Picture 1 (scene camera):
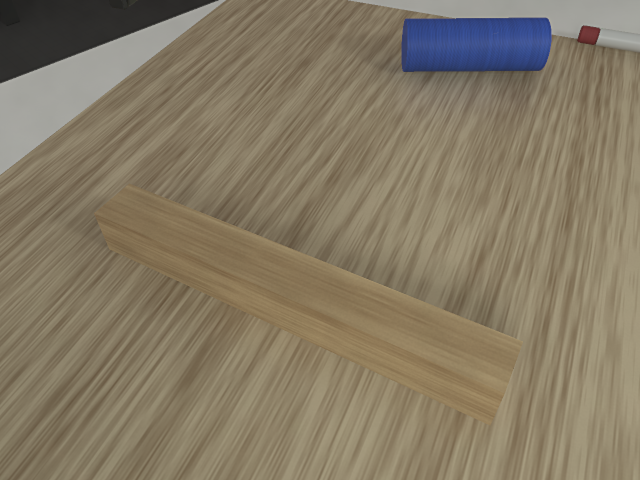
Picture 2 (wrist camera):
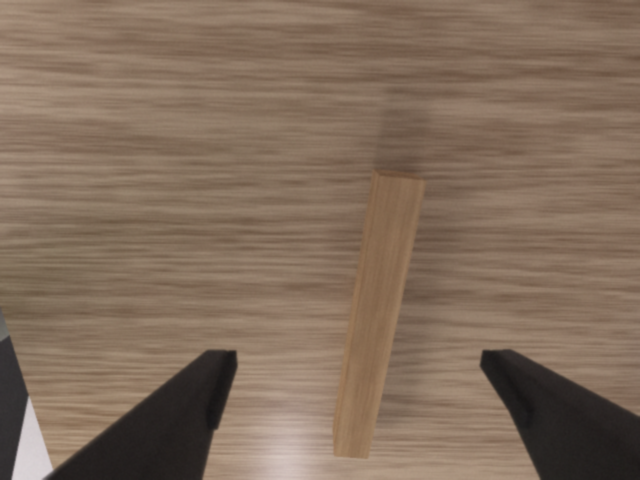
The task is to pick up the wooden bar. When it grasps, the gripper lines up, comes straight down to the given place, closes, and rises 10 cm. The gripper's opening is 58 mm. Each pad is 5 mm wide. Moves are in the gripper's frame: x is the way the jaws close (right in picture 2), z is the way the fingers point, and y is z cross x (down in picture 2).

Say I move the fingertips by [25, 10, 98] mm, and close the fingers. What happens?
It's held firmly, and lifts cleanly.

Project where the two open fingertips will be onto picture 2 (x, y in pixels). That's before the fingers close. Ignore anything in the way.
[329, 250] and [442, 250]

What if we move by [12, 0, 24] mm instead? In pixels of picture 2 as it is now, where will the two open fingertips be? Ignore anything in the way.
[294, 306] and [485, 306]

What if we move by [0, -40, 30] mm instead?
[250, 170] and [455, 170]

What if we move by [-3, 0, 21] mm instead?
[241, 311] and [438, 311]

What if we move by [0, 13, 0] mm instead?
[241, 400] and [472, 399]

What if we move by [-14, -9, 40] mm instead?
[221, 258] and [392, 258]

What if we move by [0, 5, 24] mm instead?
[255, 321] and [443, 321]

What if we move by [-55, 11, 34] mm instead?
[101, 319] and [271, 319]
